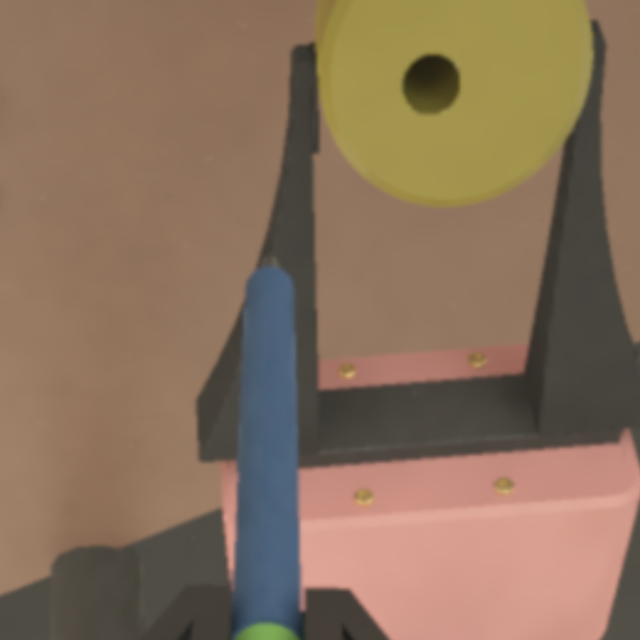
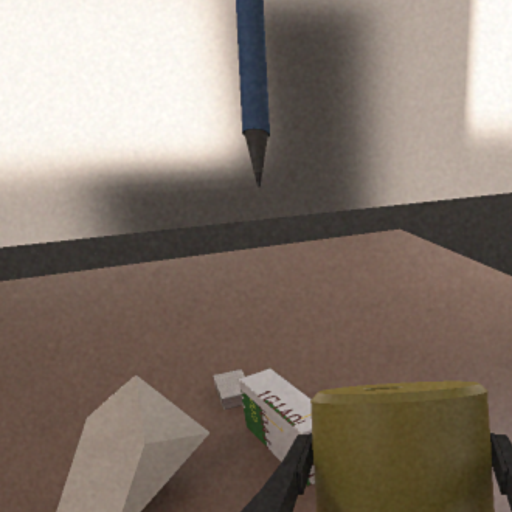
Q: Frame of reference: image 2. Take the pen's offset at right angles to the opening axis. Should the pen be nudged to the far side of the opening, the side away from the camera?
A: Yes

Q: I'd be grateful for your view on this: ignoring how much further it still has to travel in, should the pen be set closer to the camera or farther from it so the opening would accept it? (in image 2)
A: farther

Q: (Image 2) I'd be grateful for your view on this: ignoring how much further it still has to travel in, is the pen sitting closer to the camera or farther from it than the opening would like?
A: closer

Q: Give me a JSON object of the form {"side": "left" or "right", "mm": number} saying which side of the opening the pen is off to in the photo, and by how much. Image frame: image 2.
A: {"side": "left", "mm": 30.9}

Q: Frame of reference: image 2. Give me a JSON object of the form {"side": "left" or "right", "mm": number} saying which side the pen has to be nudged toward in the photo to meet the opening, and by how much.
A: {"side": "right", "mm": 30.9}

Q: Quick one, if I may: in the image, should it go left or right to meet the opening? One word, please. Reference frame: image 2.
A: right
